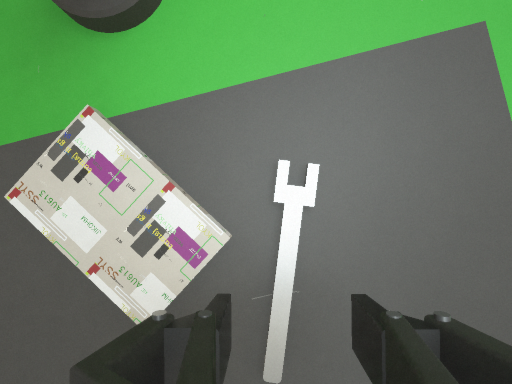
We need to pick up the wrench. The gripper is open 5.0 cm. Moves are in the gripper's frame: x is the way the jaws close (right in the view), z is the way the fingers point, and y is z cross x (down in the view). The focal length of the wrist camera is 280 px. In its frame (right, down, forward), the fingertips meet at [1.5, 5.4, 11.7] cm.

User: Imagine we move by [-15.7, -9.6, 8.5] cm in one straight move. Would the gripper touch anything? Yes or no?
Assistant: Yes

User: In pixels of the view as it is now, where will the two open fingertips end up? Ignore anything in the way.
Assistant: [33, 139] and [99, 138]

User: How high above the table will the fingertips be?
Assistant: 0.4 cm
